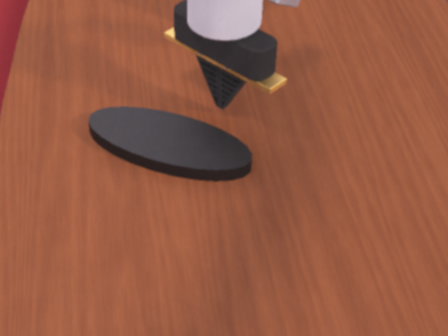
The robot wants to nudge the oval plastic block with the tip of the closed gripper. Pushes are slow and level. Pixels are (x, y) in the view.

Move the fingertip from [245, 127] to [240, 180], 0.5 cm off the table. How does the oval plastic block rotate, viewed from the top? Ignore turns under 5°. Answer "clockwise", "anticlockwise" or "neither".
clockwise

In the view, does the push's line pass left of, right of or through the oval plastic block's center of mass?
Right of it

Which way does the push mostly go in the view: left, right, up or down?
down
